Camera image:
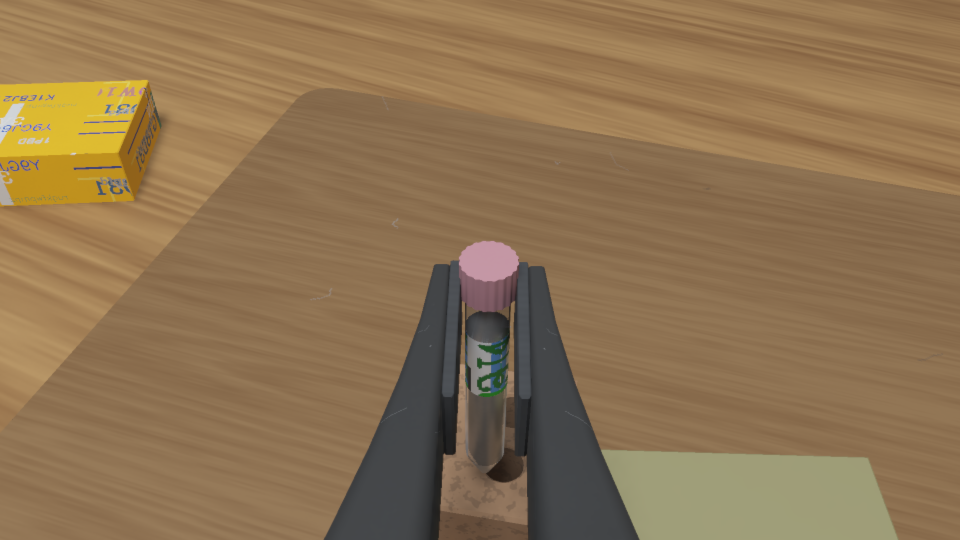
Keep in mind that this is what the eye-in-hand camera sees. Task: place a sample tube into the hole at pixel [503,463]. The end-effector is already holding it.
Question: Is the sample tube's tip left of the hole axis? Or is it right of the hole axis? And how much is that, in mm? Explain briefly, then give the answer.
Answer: Lower end at [484, 469], hole at [503, 463]
Gap along the axis ≈ 2.3 mm
Pushed straight in, it lands at [484, 474]
Its miss has a component of 18.7 px left
Scale that way ≈ 4.33 px/mm
Offset = 18.7 / 4.33 = 4.3 mm
Final answer: Left, 4.3 mm
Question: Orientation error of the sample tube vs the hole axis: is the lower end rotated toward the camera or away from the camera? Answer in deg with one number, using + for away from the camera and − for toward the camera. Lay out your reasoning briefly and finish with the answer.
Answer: If it were straight, the sample tube would be seen about 34° from end-on
It's seen about 34° from end-on
Its tail end leans 34 - 34 = 0°
Final answer: 0
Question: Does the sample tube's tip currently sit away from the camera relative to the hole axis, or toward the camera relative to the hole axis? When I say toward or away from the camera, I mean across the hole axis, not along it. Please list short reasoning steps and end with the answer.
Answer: Lower end at [484, 469], hole at [503, 463]
Gap along the axis ≈ 2.3 mm
Pushed straight in, it lands at [484, 474]
Its miss has a component of 12.5 px toward the camera
Scale that way ≈ 3.71 px/mm
Offset = 12.5 / 3.71 = 3.4 mm
Final answer: Toward
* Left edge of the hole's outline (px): [483, 462]
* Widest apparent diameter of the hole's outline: 41 px
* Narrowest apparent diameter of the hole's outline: 34 px
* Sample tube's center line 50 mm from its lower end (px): [487, 316]
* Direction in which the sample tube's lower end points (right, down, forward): [-0.01, 0.74, 0.67]
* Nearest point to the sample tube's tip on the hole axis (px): [503, 457]
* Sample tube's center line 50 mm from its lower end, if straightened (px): [487, 316]
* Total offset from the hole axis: 5.5 mm
